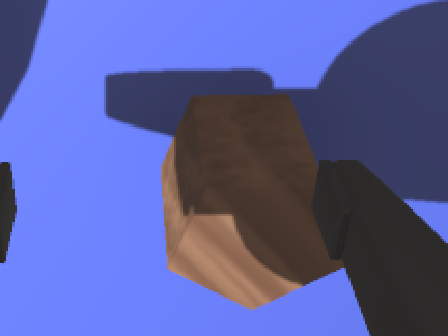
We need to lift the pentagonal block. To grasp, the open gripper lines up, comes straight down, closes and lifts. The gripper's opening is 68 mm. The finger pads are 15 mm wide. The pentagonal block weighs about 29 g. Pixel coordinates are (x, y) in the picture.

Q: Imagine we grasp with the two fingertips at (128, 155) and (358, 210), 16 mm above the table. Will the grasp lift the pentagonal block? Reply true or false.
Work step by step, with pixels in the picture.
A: Way in: clear.
The fingers overlap it by 20 mm from their tips.
Width at the pads: 42 mm
Once gripped, the pads press on it head-on.
Weight: about 29 g
Center of mass: (246, 192), 2 mm horizontally from the middle of where it's gripped
The pads can hold that.
Answer: true
